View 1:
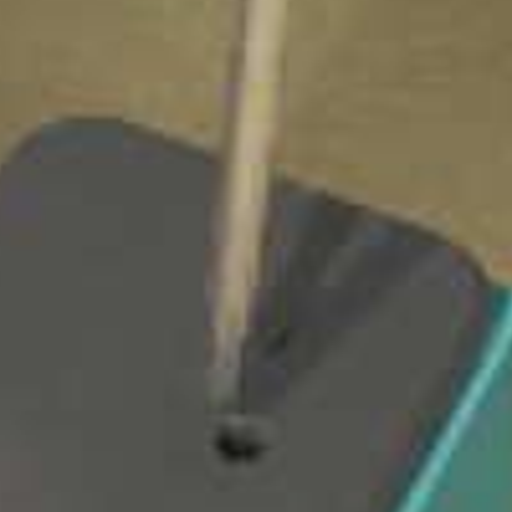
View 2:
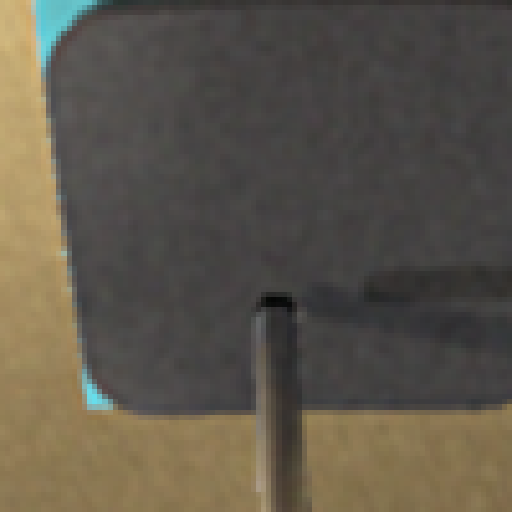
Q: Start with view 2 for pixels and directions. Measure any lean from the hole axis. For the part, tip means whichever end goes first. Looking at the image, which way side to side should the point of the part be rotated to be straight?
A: Right

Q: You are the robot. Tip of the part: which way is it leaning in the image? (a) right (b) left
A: b

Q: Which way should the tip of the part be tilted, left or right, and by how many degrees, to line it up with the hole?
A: Right, 6 degrees

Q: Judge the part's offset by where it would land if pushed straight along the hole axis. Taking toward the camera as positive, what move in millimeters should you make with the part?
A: -3 mm

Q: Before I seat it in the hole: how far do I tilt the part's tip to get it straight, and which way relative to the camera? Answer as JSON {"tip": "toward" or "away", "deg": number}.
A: {"tip": "away", "deg": 3}

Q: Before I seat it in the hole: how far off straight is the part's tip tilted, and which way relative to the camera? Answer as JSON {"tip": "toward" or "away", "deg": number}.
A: {"tip": "toward", "deg": 3}

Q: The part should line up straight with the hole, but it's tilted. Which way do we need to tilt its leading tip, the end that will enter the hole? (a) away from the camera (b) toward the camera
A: a
